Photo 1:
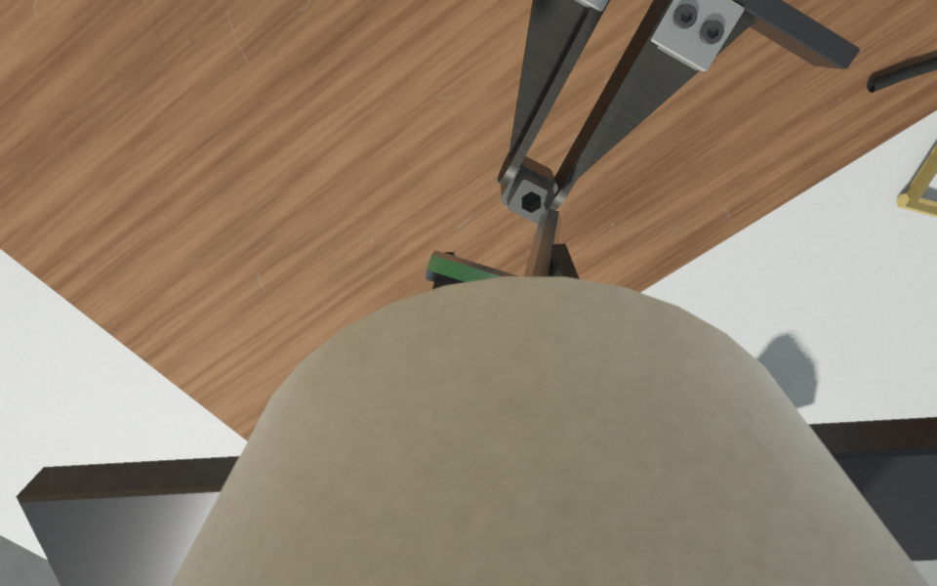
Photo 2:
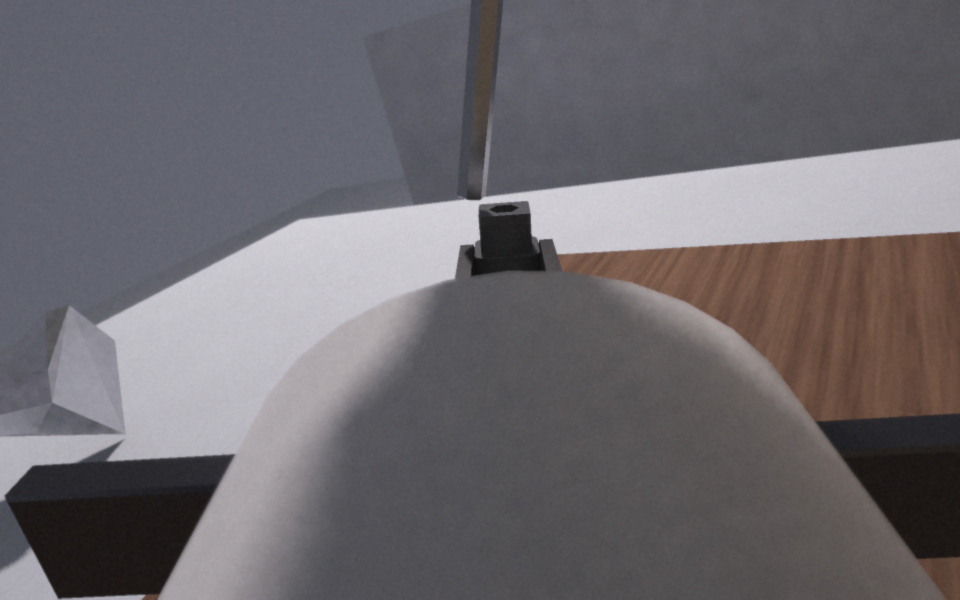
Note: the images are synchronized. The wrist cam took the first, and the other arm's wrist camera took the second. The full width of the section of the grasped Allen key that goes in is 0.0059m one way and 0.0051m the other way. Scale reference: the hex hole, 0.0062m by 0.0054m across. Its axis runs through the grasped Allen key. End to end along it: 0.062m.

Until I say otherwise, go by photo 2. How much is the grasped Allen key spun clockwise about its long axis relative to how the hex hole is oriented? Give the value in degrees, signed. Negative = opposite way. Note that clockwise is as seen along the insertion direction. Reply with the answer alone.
-12.5
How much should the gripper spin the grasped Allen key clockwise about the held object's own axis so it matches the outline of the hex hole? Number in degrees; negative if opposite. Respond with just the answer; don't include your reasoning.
+12.5
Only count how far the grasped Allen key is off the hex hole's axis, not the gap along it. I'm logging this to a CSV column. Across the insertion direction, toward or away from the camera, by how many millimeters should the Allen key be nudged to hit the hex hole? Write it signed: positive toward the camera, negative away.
1.1
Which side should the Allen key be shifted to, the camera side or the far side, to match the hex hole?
The camera side, 1.1 mm.
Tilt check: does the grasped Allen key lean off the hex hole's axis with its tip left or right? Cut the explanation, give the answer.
left
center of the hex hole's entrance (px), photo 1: [531, 202]
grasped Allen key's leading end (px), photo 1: [551, 218]
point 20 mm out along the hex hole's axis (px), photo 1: [536, 226]
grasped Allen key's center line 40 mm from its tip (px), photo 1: [541, 265]
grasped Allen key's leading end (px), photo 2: [471, 197]
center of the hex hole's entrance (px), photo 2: [504, 208]
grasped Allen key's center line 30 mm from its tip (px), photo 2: [484, 38]
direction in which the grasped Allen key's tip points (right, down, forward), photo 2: [-0.08, 0.92, 0.39]
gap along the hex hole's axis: 2.6 mm
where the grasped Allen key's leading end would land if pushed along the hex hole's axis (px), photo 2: [472, 209]
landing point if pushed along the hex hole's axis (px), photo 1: [550, 215]
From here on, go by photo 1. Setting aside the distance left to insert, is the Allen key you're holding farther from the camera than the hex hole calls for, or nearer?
Farther
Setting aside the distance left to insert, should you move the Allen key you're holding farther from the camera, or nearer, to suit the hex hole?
Nearer
